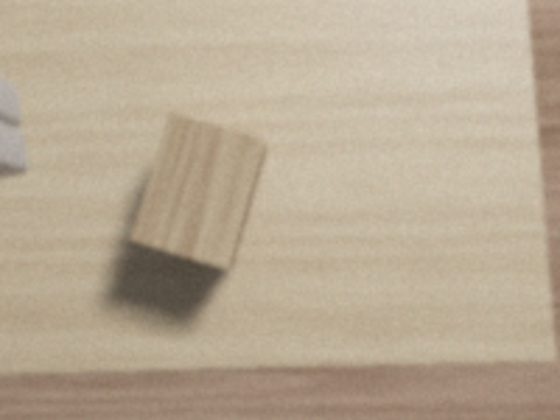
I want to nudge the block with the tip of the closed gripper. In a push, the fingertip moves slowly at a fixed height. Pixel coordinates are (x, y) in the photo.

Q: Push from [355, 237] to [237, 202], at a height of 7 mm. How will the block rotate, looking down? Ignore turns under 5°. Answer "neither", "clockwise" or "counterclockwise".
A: neither
